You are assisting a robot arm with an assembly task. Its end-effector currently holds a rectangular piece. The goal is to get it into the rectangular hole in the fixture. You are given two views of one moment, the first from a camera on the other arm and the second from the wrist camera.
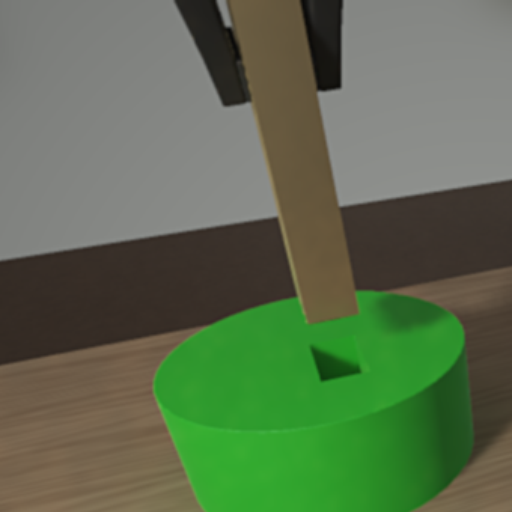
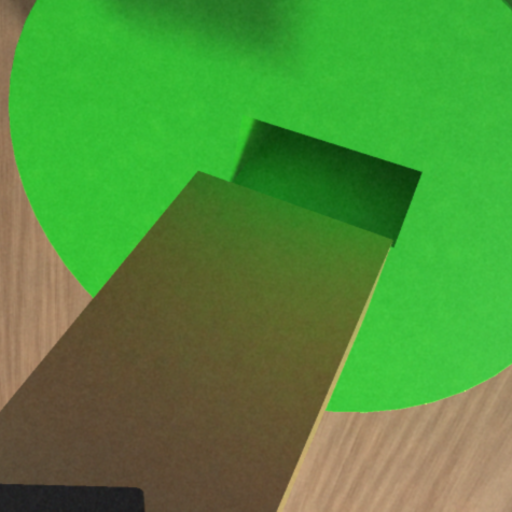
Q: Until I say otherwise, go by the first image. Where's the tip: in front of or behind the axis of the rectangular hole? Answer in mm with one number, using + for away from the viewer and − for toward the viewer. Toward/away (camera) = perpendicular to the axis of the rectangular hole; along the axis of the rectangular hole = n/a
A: 0.1

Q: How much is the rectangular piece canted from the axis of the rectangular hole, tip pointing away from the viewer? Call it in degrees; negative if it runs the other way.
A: 0

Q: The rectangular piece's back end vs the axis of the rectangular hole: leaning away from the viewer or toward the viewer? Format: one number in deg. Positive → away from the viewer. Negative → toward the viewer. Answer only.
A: 0

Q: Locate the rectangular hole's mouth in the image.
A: (338, 357)

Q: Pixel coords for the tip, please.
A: (327, 304)

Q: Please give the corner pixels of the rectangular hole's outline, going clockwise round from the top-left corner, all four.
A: (308, 344), (353, 335), (370, 371), (320, 382)

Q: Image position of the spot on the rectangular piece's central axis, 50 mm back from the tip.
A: (301, 186)

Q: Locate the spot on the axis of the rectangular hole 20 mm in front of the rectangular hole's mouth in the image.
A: (329, 317)

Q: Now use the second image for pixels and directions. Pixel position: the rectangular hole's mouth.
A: (317, 181)

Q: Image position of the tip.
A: (281, 241)

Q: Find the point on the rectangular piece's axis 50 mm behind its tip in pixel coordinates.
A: (186, 400)

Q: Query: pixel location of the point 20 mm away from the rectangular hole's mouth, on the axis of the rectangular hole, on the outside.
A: (291, 225)

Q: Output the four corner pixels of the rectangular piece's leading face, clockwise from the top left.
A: (203, 173), (388, 239), (362, 310), (191, 243)

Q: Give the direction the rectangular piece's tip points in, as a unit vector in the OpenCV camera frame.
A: [0.51, -0.51, 0.69]

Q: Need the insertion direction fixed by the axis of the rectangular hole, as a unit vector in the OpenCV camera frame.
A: [0.51, -0.50, 0.70]

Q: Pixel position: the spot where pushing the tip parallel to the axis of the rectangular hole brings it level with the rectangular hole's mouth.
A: (317, 180)

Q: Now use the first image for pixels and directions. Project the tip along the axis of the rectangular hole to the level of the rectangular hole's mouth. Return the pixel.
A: (338, 357)
